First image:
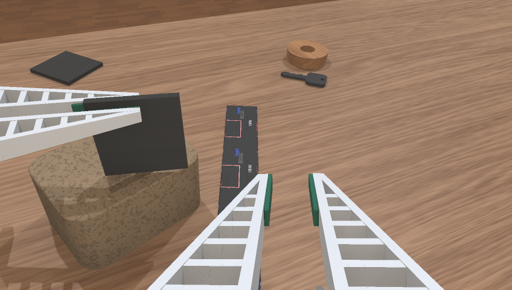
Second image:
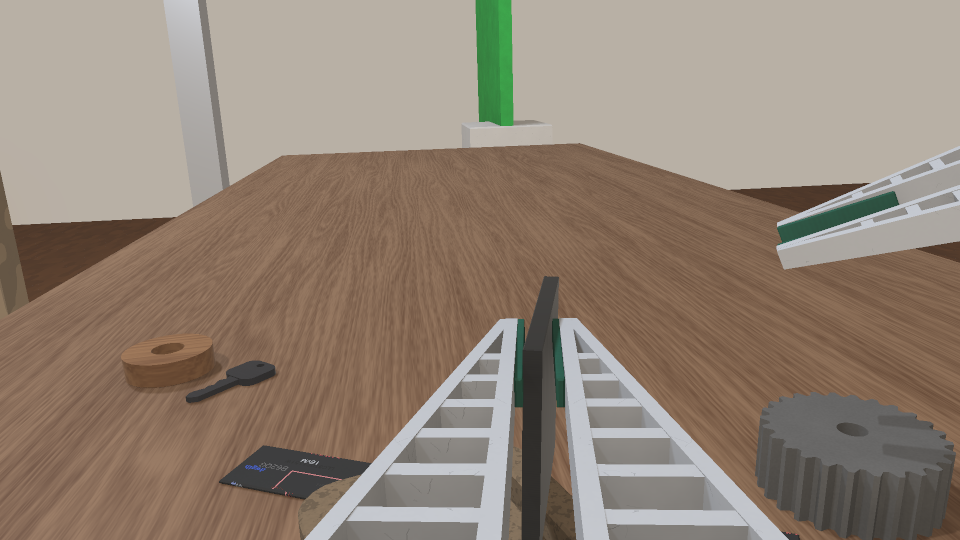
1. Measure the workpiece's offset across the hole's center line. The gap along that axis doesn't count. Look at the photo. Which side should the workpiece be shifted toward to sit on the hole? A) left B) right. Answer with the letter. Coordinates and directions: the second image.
A

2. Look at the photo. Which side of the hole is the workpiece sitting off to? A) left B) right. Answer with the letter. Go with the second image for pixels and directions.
B

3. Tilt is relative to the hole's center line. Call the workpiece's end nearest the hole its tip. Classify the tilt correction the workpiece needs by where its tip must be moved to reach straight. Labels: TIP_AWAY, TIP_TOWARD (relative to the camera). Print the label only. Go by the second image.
TIP_TOWARD

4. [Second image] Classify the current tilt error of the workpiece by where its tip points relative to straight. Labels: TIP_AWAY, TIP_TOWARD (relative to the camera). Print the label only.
TIP_AWAY

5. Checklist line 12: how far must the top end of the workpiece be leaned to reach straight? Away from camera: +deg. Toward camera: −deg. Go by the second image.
2°

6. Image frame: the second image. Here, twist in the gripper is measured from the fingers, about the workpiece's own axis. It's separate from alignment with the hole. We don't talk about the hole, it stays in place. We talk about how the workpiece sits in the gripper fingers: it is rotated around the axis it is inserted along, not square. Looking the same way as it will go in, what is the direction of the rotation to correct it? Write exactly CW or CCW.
CCW

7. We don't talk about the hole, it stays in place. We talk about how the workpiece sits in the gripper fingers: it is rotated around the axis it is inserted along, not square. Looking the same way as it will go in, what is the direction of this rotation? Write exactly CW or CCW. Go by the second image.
CW

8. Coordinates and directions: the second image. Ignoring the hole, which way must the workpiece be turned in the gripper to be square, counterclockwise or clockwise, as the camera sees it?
It must be turned counterclockwise in the gripper.

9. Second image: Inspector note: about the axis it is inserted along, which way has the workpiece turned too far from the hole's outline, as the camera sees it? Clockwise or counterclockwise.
clockwise
